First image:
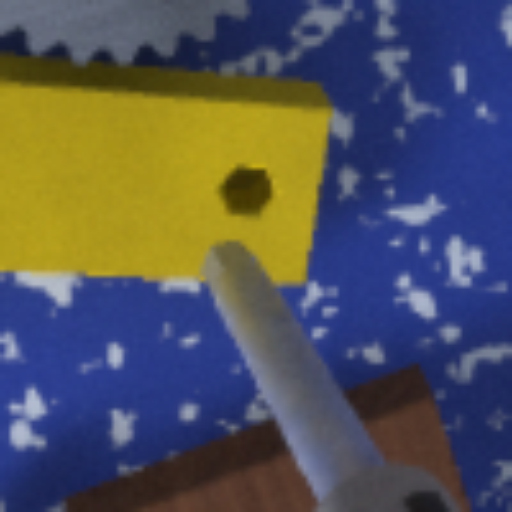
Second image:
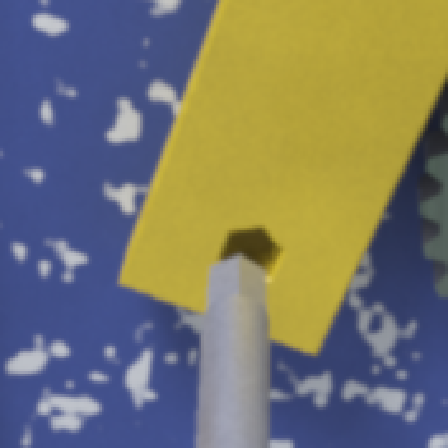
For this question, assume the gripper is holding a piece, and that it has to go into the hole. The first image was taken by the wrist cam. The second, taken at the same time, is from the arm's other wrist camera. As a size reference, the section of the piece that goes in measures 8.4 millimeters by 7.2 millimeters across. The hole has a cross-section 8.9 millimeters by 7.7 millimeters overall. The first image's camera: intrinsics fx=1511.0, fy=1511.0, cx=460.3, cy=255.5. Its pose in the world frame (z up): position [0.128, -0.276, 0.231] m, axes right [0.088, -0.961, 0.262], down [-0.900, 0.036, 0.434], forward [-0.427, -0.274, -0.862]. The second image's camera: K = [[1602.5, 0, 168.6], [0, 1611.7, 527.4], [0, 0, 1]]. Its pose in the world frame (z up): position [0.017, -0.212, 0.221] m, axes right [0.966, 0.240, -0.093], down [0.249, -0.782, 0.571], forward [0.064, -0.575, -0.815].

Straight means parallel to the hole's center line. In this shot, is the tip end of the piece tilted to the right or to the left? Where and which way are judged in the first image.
It's tilted to the left.
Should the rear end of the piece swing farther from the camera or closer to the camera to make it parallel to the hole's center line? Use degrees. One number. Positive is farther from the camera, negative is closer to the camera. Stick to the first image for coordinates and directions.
2
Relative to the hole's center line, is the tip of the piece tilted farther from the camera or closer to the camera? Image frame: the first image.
farther
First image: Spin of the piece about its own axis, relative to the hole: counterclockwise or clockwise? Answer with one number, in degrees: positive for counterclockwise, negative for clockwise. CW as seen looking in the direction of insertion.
15
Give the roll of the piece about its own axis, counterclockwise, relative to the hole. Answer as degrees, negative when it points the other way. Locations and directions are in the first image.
15
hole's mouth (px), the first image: [248, 191]
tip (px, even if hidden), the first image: [227, 263]
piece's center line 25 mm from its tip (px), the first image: [268, 334]
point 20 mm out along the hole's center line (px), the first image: [267, 246]
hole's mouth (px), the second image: [250, 256]
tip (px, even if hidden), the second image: [236, 280]
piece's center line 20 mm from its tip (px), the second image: [234, 370]
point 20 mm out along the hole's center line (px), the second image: [242, 322]
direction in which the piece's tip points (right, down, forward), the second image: [0.04, -0.65, 0.76]
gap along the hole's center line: 20 mm
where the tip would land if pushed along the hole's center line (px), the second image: [245, 214]
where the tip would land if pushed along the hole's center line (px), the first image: [211, 206]
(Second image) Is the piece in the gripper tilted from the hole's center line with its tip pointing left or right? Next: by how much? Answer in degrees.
3° left
